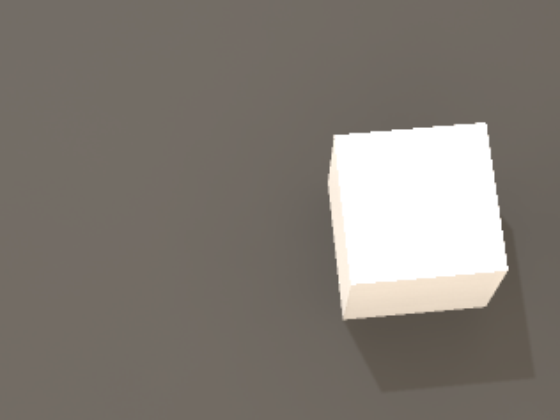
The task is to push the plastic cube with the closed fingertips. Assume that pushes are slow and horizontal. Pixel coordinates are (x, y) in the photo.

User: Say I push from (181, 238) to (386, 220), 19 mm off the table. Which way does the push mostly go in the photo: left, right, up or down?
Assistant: right

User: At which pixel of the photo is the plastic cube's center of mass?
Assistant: (412, 223)

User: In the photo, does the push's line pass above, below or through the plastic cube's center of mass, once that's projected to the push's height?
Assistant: Through it

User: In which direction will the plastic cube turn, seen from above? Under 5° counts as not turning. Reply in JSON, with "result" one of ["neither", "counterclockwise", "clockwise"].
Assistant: {"result": "neither"}
